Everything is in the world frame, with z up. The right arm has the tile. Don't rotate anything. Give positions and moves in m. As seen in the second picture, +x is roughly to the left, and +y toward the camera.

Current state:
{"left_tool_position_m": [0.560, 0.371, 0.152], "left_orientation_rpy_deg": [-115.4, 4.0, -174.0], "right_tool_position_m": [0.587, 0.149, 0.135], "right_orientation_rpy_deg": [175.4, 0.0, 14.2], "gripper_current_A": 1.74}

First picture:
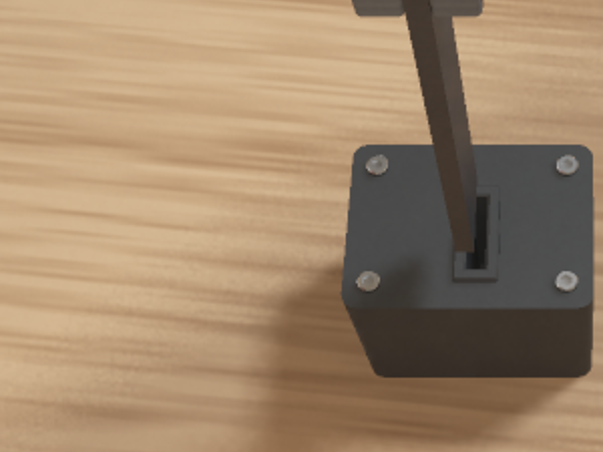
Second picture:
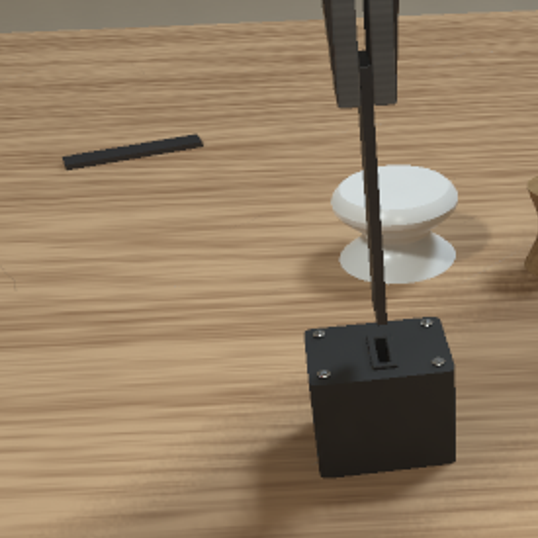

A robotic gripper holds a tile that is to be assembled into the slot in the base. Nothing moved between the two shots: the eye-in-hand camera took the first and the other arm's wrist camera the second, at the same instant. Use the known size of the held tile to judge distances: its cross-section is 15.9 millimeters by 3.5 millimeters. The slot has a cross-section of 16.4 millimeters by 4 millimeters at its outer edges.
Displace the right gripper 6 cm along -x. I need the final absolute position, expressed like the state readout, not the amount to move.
[0.527, 0.149, 0.135]
